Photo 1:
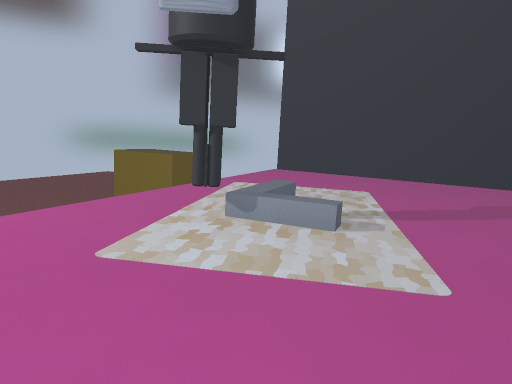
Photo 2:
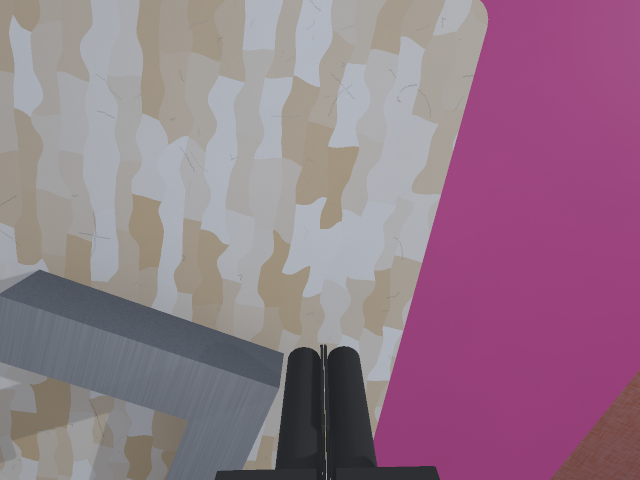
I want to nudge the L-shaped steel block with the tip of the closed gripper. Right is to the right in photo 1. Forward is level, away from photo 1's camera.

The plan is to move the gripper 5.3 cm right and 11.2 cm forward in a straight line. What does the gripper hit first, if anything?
Nothing
